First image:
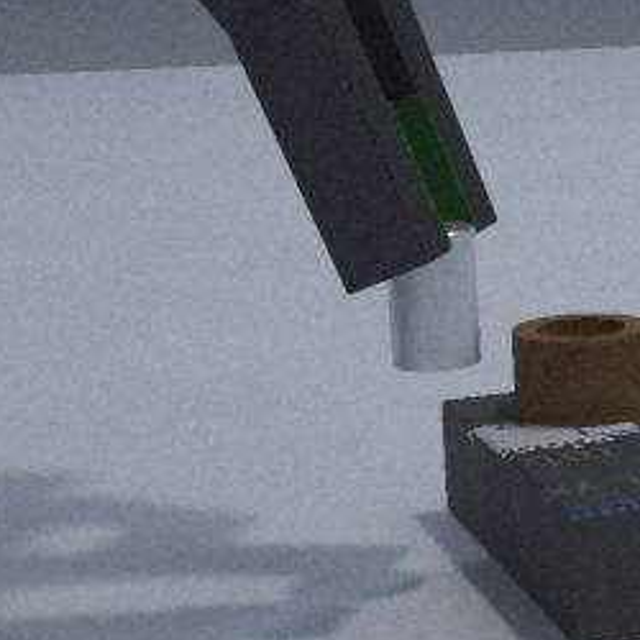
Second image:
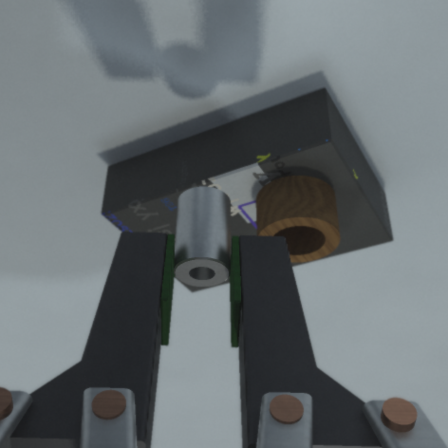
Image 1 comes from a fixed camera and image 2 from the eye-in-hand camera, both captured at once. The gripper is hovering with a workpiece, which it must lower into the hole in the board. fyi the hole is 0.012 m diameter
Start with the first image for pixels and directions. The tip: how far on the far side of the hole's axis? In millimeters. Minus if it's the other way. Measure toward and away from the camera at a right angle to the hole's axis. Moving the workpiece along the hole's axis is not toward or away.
-16.9

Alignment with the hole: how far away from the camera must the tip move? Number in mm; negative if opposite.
16.9
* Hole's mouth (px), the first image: [581, 327]
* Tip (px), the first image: [436, 361]
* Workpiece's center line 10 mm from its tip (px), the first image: [432, 282]
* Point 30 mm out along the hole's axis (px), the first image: [571, 101]
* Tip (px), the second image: [204, 202]
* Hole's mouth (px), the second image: [298, 241]
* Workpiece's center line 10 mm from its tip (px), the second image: [203, 243]
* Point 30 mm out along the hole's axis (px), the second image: [307, 370]
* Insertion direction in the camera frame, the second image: [0.01, -0.79, 0.61]
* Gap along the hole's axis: 0.2 mm
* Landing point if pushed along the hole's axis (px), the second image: [204, 202]
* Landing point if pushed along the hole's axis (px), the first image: [436, 363]

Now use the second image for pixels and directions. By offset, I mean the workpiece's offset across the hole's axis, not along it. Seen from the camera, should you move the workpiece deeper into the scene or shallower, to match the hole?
Deeper

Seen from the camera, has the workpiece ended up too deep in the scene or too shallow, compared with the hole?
Too shallow

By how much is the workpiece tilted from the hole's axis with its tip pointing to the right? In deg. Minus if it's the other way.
0
